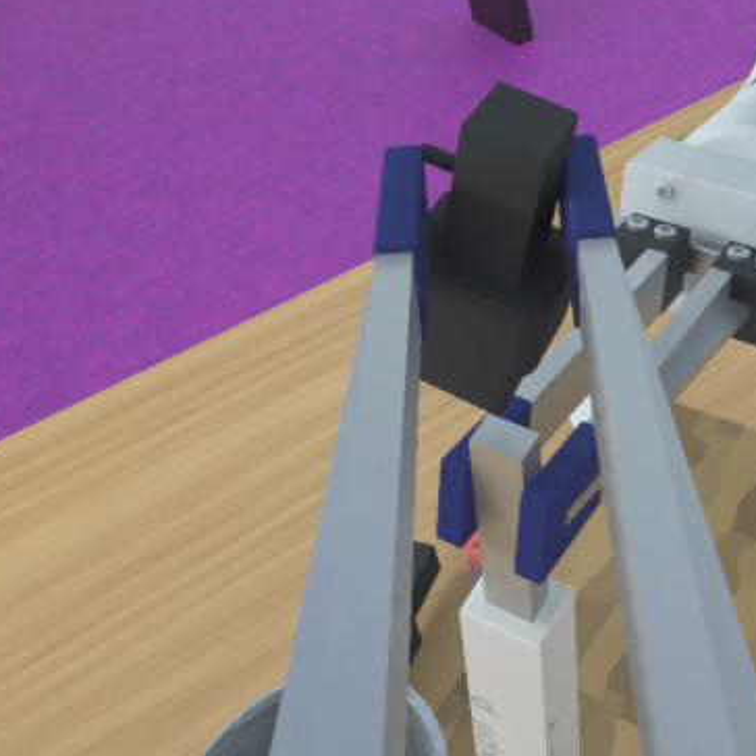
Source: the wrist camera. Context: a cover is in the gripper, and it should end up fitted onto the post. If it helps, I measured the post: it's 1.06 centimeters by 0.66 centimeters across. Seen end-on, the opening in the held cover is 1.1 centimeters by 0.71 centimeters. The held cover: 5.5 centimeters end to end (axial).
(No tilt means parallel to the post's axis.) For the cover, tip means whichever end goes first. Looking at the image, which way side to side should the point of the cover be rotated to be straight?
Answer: Right
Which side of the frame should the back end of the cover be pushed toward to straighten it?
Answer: Left
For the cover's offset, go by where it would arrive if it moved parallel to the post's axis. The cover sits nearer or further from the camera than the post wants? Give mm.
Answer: Further, 3.8 mm.
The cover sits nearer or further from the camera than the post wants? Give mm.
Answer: Further, 3.8 mm.
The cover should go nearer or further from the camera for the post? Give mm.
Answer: Nearer, 3.8 mm.
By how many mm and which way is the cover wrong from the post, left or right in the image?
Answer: 4.8 mm left
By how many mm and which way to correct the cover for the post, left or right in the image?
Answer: 4.8 mm right
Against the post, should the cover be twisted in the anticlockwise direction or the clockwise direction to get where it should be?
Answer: clockwise
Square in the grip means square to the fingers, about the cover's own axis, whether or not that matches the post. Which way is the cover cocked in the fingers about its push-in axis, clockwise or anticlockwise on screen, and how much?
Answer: clockwise, 27.7°
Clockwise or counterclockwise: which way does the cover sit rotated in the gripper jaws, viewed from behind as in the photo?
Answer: Clockwise
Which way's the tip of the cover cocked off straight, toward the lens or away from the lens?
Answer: Away
